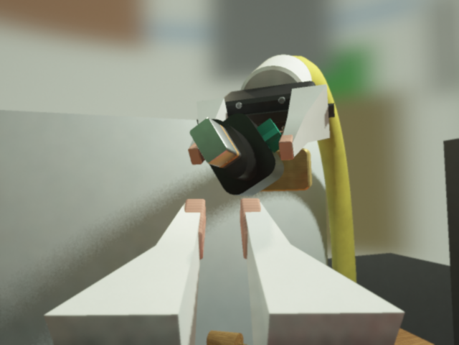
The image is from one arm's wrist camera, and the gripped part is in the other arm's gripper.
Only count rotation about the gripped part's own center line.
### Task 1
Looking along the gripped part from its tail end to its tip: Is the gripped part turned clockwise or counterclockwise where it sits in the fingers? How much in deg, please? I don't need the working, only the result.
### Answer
32° clockwise

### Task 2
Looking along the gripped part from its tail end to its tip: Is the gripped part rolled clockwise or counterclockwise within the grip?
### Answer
Clockwise

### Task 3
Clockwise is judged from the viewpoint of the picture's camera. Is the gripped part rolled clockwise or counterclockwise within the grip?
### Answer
Counterclockwise
